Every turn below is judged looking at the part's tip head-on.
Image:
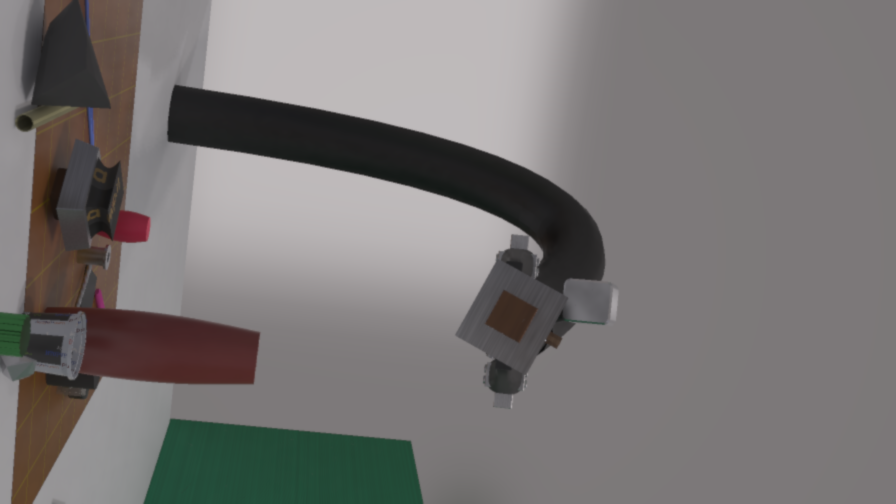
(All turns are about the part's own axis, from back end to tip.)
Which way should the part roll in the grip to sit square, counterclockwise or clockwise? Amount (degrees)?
Counterclockwise, 23.0 degrees

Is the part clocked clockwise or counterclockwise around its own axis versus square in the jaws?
Clockwise
